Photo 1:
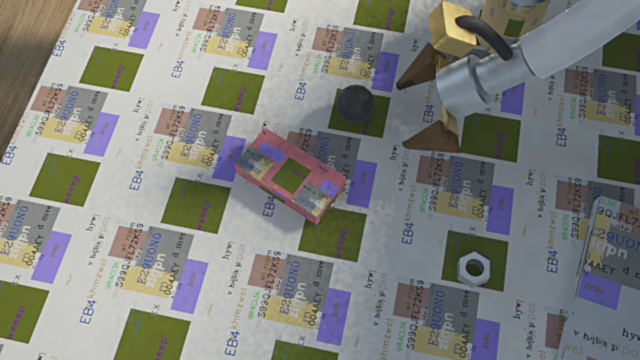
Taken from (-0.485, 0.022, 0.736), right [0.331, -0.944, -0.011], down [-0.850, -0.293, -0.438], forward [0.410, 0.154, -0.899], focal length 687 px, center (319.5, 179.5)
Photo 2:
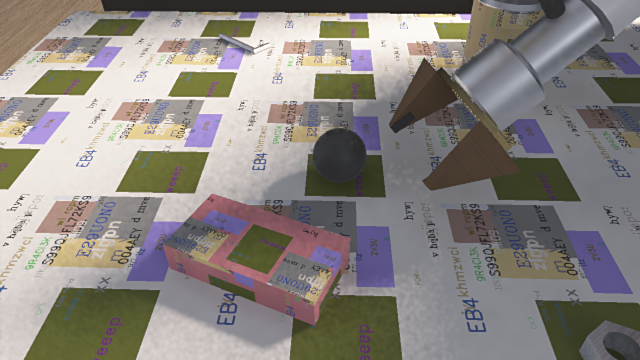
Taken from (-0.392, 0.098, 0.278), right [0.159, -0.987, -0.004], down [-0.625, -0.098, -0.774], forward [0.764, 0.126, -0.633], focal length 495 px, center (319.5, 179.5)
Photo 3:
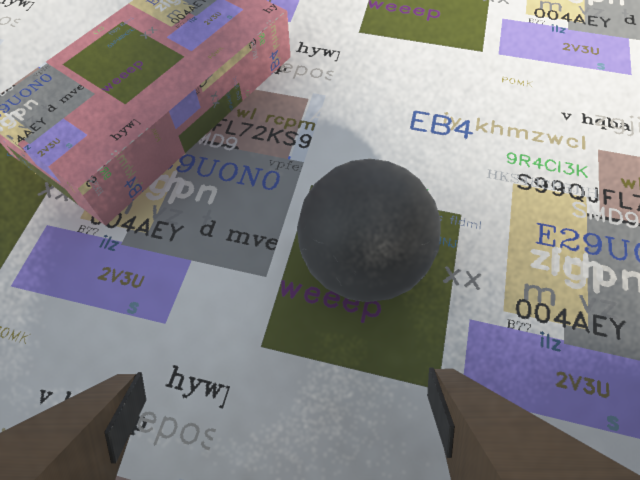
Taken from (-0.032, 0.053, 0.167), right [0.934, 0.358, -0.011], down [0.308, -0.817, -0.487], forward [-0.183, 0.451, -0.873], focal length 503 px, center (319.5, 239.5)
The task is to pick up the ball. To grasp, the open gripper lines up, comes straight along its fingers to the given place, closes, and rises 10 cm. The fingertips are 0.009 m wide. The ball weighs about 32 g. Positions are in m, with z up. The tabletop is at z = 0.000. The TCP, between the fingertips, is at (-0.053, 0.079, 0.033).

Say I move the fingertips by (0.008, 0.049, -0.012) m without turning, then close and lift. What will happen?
It's held firmly, and lifts cleanly.
